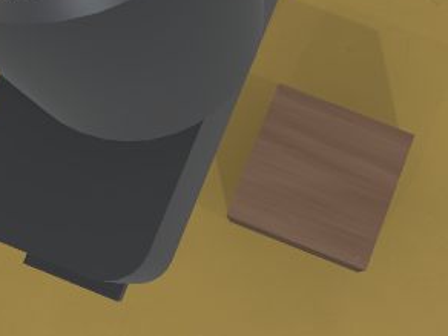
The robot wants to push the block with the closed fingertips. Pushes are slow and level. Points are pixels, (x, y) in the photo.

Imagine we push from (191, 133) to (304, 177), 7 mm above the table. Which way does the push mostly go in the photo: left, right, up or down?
right

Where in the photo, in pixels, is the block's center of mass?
(319, 179)

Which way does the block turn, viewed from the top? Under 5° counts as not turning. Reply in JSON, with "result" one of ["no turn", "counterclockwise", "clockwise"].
{"result": "no turn"}
